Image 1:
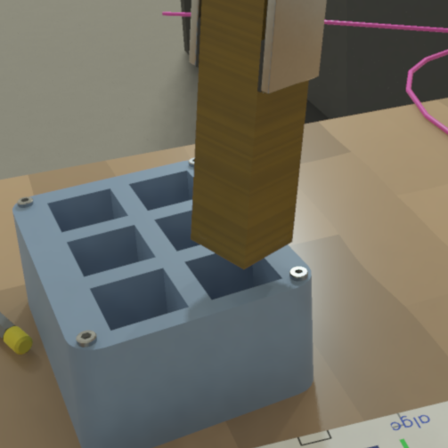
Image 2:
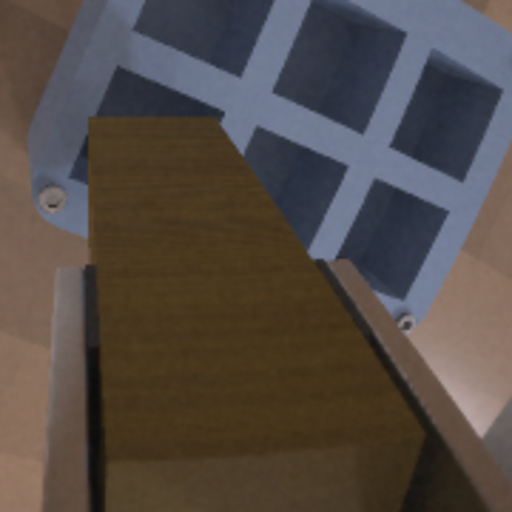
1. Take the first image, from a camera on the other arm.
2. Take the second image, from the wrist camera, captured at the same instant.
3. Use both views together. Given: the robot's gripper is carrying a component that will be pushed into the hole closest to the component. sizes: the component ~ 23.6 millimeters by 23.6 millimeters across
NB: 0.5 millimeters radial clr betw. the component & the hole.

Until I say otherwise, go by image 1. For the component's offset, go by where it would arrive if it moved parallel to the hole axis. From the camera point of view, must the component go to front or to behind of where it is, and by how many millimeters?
To front, 1.8 mm
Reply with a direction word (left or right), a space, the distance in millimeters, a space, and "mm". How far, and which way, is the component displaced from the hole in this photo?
right 3.6 mm
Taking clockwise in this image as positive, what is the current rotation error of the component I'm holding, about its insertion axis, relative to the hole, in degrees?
-24°
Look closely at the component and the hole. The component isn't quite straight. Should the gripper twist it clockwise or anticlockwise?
clockwise
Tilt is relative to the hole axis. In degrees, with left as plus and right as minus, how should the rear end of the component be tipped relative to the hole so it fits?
+6°
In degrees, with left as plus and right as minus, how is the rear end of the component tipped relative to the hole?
-6°
